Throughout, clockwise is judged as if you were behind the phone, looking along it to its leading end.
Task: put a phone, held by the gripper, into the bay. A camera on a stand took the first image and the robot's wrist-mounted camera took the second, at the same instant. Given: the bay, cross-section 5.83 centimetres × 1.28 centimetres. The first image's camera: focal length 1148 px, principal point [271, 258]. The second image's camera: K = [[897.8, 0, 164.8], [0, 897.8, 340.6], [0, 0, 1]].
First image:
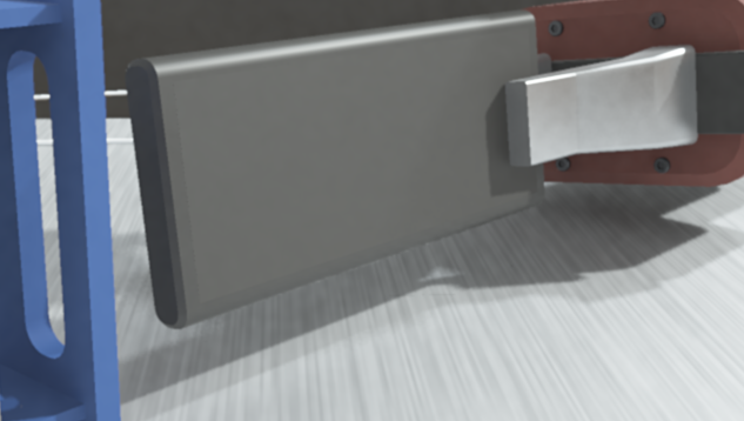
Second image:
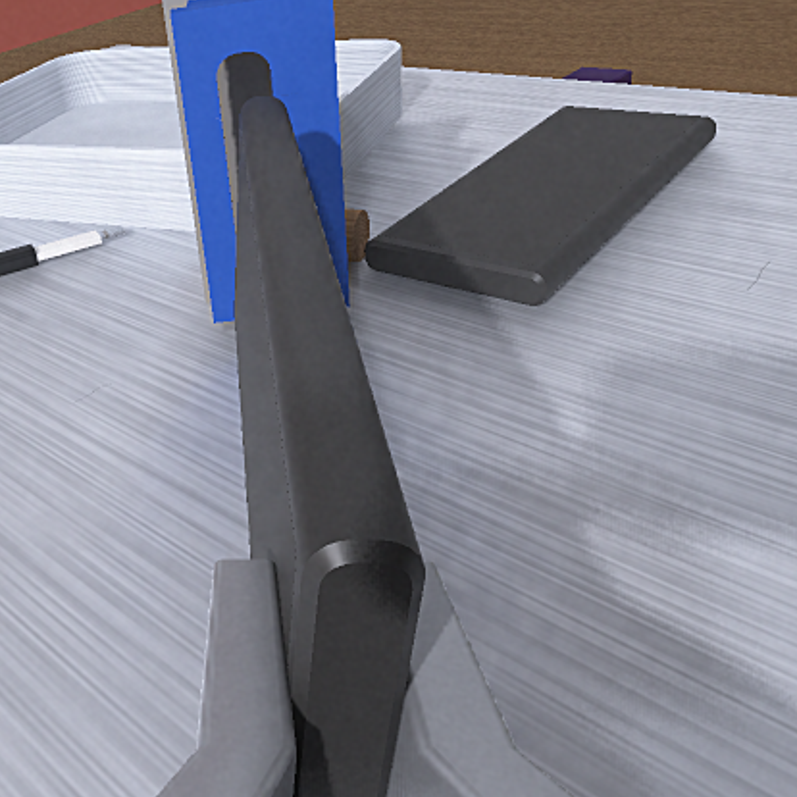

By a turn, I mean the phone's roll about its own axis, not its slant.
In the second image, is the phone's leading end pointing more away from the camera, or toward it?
Away
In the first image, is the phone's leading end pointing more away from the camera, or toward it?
Toward
